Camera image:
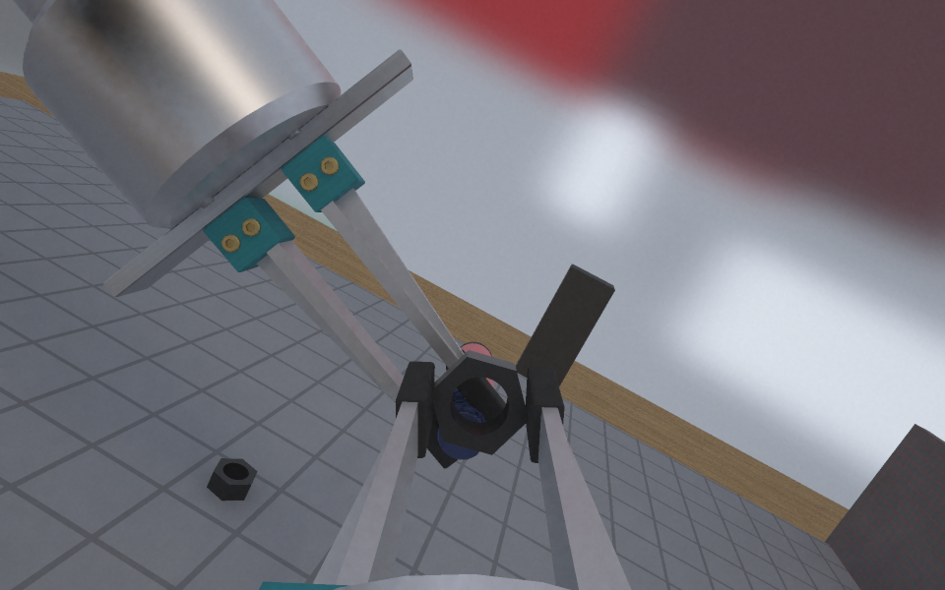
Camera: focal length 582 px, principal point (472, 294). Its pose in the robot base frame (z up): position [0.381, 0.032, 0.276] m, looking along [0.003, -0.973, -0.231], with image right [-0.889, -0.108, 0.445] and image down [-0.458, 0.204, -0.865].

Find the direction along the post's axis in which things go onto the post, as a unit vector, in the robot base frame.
[0.00, -0.98, -0.18]
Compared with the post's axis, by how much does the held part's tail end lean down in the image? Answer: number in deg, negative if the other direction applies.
+1
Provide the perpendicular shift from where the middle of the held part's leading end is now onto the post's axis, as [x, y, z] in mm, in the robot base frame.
[-1.1, 2.7, -14.6]
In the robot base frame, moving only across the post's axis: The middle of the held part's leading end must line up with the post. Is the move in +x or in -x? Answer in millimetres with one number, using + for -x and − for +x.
+1.1
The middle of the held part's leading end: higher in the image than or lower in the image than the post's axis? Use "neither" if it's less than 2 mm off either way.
higher
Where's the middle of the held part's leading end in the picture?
(480, 395)
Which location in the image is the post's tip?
(461, 436)
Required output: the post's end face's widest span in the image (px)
46 px
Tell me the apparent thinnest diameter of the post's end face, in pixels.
45 px
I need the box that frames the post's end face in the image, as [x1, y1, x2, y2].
[439, 413, 484, 458]
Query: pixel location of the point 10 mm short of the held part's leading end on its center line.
(479, 403)
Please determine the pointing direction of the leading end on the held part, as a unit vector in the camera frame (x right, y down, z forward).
[0.02, -0.05, 1.00]
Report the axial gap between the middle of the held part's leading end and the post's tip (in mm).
2.7 mm
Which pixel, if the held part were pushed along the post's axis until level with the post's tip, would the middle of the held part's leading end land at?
(480, 393)
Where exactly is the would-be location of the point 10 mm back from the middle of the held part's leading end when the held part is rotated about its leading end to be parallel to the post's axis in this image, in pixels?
(479, 402)
